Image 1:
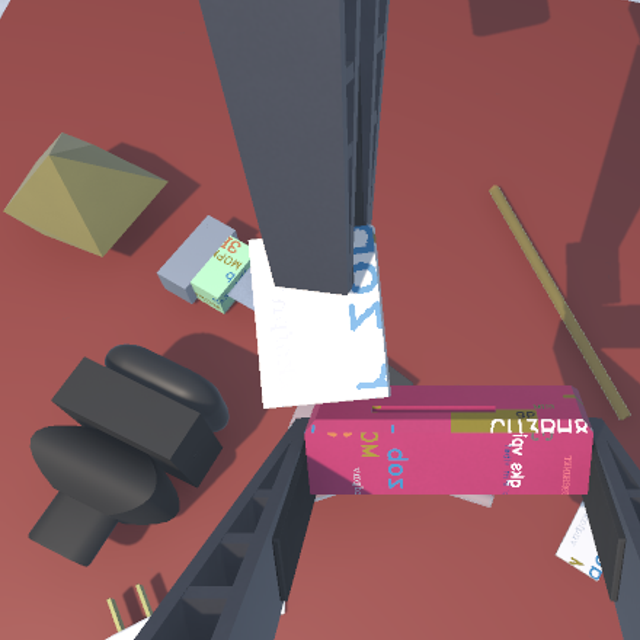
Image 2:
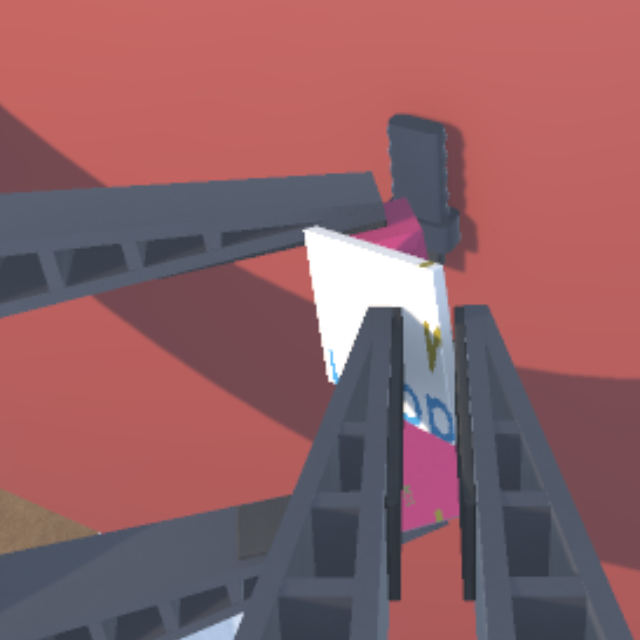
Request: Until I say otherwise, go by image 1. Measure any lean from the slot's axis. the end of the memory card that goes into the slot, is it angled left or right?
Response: right
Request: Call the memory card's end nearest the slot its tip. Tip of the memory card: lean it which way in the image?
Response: Left
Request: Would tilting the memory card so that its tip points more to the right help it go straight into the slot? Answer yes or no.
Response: no
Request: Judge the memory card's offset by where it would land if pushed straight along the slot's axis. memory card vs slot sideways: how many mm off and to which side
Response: 20.3 mm, left
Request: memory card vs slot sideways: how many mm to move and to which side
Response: 20.3 mm, right
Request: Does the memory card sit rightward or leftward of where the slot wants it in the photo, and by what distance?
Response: Leftward, 20.3 mm
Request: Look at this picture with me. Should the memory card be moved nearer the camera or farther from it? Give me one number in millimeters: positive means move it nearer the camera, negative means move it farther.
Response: -3.7 mm
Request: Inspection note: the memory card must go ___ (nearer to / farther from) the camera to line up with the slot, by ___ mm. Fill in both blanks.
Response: Farther from, 3.7 mm
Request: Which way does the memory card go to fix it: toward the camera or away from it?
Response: Away from the camera, 3.7 mm.
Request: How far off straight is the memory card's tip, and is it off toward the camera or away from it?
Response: 26°, toward the camera
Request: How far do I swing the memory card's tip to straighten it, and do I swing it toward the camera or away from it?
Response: 26°, away from the camera
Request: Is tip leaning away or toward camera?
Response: toward
